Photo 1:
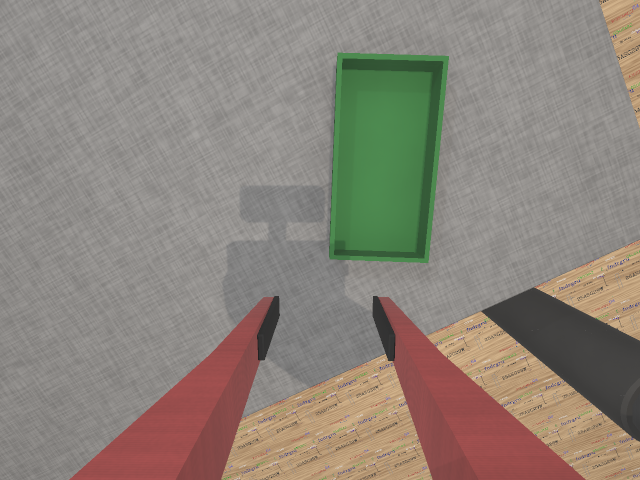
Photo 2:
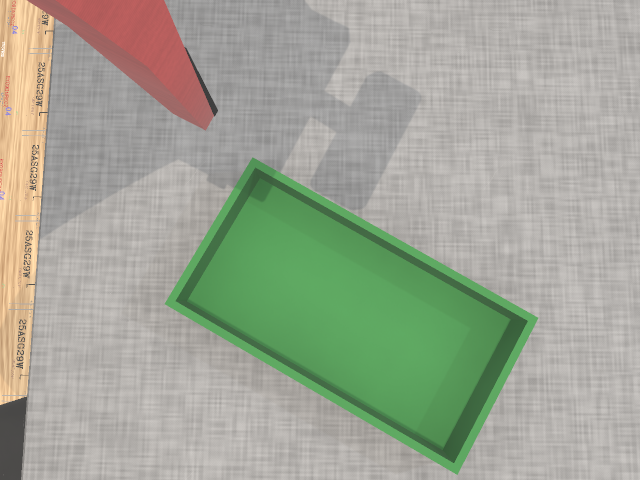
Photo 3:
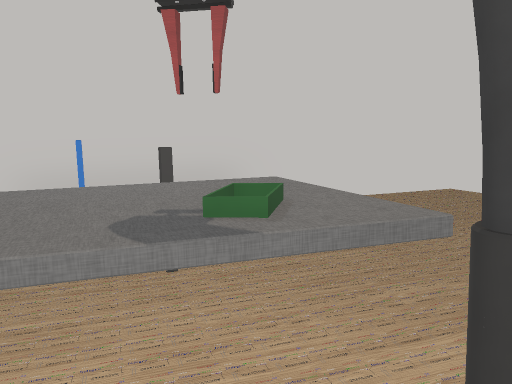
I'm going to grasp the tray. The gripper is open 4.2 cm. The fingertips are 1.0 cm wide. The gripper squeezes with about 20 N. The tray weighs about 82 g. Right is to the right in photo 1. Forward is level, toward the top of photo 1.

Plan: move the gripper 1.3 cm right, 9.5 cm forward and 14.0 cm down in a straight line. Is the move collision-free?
Yes
